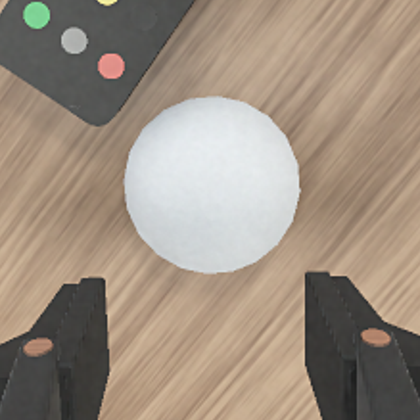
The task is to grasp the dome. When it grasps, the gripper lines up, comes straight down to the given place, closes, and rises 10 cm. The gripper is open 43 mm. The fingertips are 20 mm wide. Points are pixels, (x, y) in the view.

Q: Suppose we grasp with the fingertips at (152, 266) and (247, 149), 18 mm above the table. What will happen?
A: A finger hits the dome on the way in.
